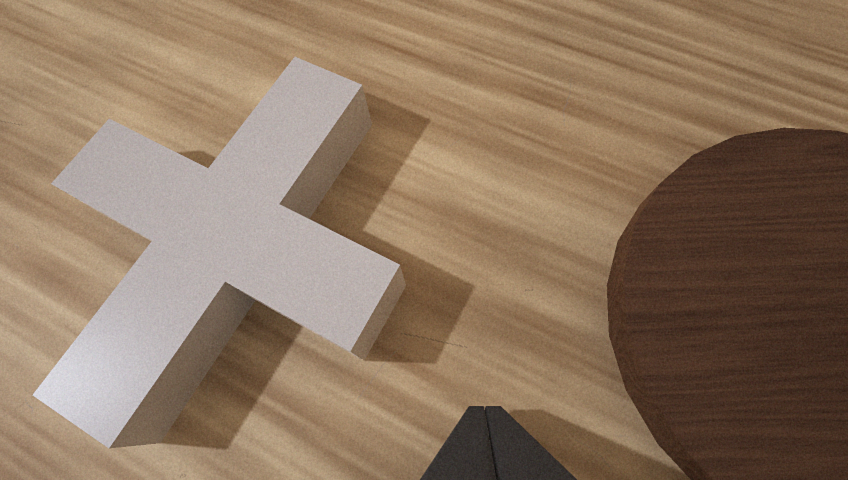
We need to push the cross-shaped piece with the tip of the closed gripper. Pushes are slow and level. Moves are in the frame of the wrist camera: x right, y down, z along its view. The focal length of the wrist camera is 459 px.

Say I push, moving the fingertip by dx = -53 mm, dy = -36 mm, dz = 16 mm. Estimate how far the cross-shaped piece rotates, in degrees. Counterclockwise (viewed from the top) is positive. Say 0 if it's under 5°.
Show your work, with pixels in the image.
The push goes from [484, 433] to [295, 284].
In the image, it goes mostly left.
The center of mass is at [232, 235]. Projected to the push's height, it's at [237, 240].
The push's line passes through the center of mass.
Pushing left, through the center of mass, slides it with almost no turn.
Answer: 0
